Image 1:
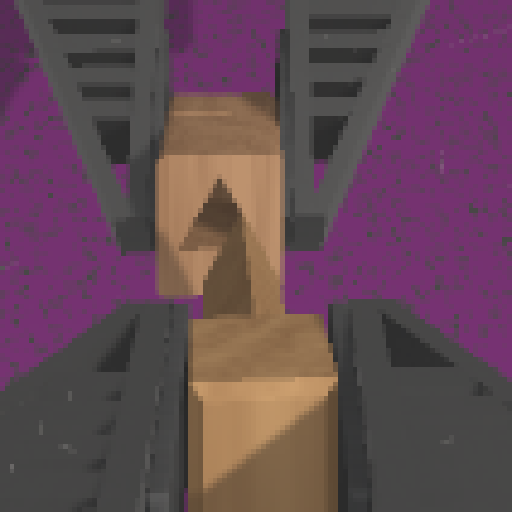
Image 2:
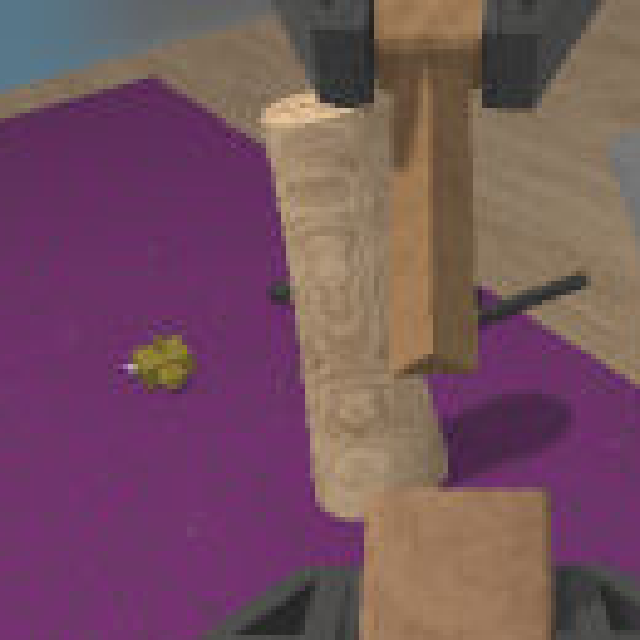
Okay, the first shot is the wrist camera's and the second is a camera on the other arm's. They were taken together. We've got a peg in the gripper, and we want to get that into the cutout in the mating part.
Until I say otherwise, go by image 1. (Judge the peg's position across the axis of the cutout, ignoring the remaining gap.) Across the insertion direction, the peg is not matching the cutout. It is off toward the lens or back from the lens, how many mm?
Toward the lens, 2 mm.

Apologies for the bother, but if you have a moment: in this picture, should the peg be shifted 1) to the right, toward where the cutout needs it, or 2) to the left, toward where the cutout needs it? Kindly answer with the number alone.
2

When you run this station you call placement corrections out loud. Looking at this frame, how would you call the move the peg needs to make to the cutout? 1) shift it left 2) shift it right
1

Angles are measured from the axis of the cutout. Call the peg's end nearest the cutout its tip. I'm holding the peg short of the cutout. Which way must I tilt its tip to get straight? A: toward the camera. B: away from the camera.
A

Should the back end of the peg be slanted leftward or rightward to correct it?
It should be slanted leftward.

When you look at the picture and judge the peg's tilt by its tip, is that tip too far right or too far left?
The tip is too far left.

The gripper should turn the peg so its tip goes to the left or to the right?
So the tip goes to the right.
